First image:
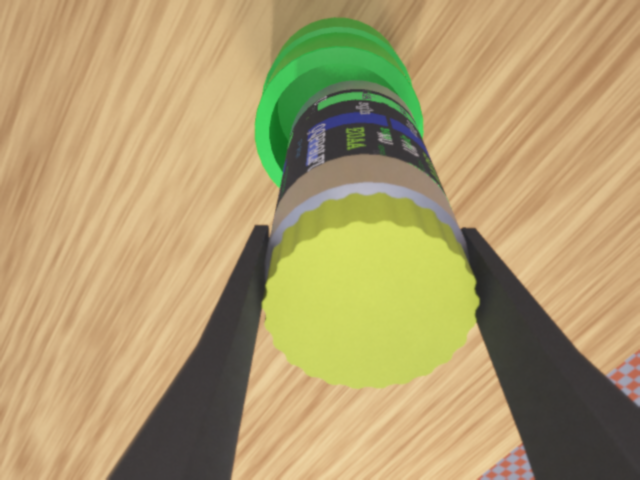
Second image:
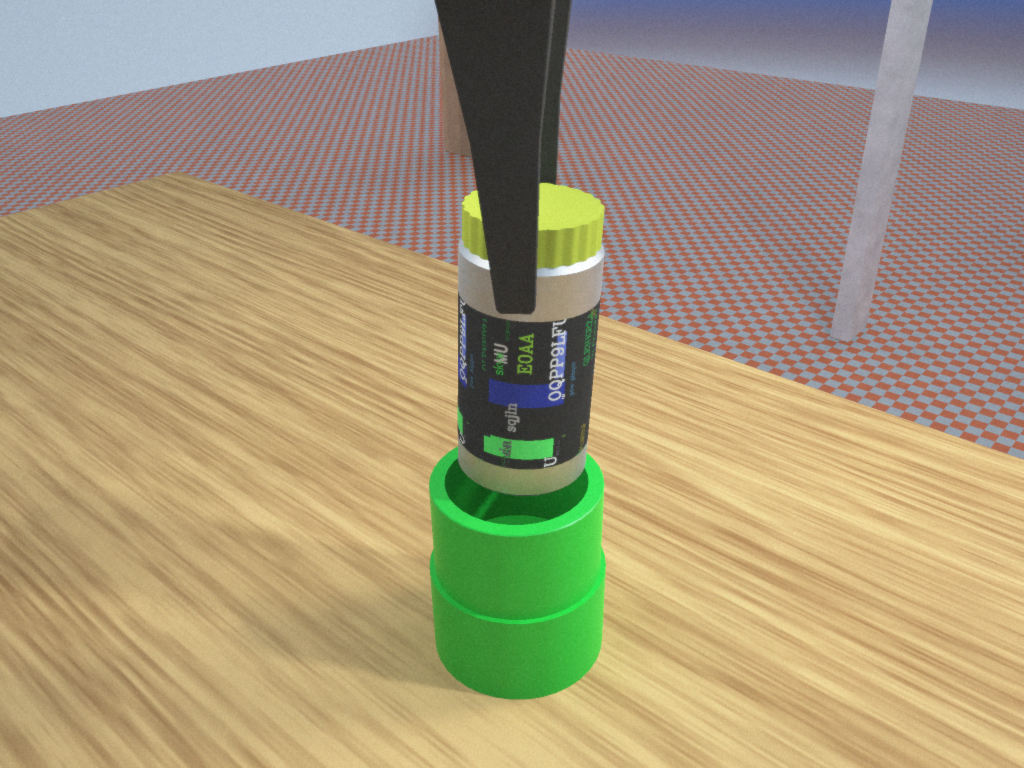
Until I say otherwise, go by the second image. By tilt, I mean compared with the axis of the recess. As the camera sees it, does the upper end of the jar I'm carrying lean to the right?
Yes
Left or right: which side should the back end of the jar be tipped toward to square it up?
Left
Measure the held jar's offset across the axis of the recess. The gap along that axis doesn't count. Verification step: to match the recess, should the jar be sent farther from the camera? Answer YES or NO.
NO
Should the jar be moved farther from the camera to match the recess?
No
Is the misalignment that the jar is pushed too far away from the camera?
Yes
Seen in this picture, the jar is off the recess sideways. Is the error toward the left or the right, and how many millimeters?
Toward the right, 1.9 mm
